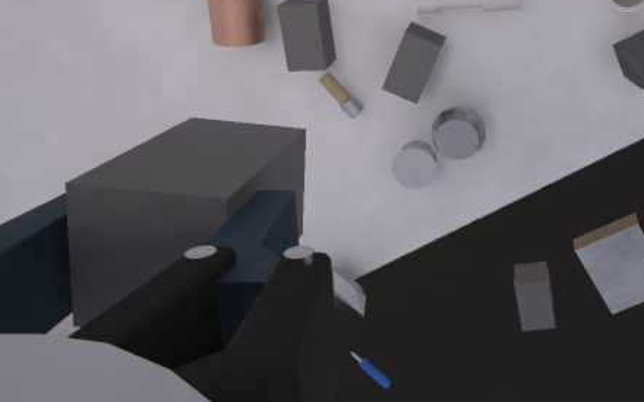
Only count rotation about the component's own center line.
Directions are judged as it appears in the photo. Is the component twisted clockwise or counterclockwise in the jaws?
clockwise

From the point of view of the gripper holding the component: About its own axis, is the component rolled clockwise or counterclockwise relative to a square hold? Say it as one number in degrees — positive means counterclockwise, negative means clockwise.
-6.0

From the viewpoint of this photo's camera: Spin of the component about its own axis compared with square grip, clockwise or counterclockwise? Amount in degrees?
6.0 degrees clockwise

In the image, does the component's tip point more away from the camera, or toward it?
away

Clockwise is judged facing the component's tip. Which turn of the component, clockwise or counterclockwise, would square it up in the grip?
clockwise
